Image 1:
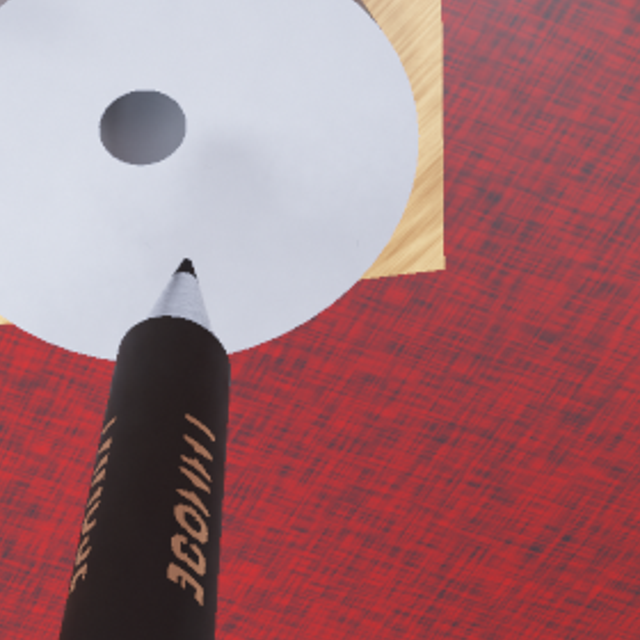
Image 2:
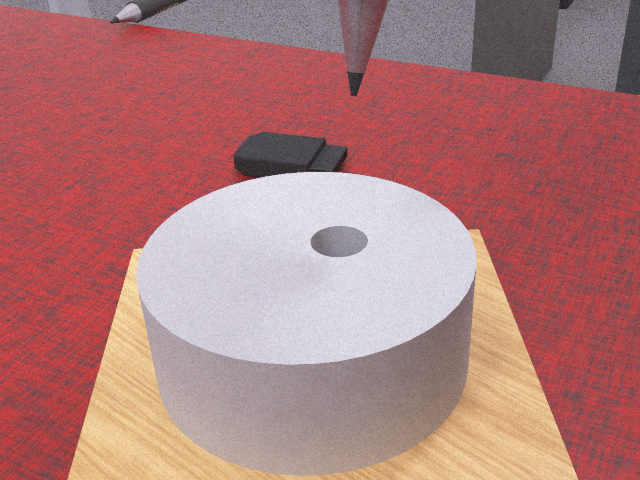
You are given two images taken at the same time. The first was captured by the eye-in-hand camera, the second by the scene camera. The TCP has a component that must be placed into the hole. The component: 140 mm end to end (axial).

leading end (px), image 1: (187, 262)
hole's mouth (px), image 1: (142, 128)
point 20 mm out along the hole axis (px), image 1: (157, 191)
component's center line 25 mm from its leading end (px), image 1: (173, 368)
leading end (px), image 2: (353, 95)
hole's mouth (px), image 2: (339, 241)
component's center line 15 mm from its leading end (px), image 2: (359, 35)
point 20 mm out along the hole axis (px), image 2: (337, 180)
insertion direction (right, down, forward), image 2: [0.04, 0.84, 0.54]
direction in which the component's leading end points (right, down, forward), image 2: [-0.08, 0.94, 0.33]
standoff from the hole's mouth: 45.1 mm
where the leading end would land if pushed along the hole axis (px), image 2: (356, 242)
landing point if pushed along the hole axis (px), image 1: (147, 104)
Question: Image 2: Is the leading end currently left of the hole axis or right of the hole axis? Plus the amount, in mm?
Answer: 5.0 mm right
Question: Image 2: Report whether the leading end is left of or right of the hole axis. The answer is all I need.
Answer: right
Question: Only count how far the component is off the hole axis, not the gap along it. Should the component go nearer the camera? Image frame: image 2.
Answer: No
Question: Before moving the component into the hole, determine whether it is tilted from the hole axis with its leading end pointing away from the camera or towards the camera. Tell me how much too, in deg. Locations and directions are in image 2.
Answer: 13 degrees towards
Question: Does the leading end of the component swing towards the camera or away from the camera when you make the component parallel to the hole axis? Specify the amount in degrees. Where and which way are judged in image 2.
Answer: 13 degrees away
